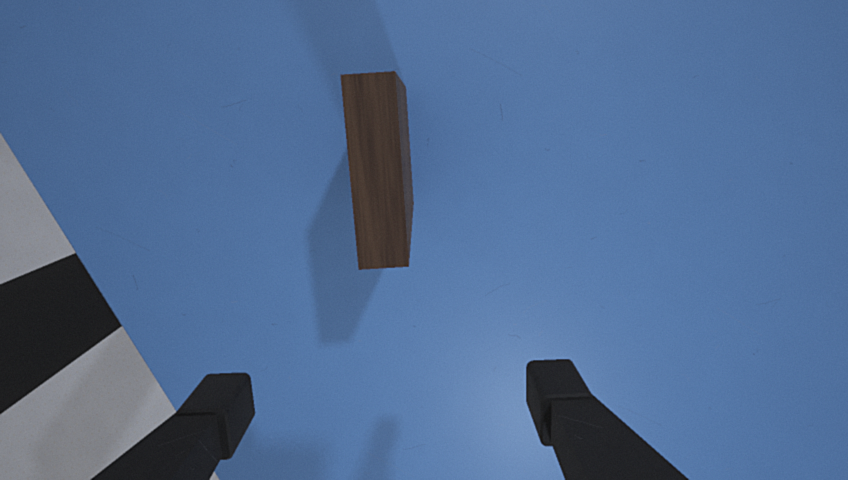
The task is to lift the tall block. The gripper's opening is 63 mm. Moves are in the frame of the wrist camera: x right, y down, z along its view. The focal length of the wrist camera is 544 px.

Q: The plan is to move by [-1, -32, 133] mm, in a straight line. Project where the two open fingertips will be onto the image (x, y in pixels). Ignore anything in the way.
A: [339, 248] and [471, 242]

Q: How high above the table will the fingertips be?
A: 33 mm

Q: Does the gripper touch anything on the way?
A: No

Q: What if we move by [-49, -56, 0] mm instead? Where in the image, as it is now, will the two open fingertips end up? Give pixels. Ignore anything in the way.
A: [43, 154] and [314, 142]

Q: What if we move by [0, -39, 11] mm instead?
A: [267, 228] and [517, 218]

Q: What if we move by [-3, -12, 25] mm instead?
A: [272, 324] and [499, 314]

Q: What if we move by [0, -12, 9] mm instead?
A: [264, 334] and [519, 324]

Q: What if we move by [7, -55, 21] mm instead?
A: [305, 167] and [538, 157]

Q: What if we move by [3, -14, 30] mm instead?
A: [297, 317] and [517, 308]
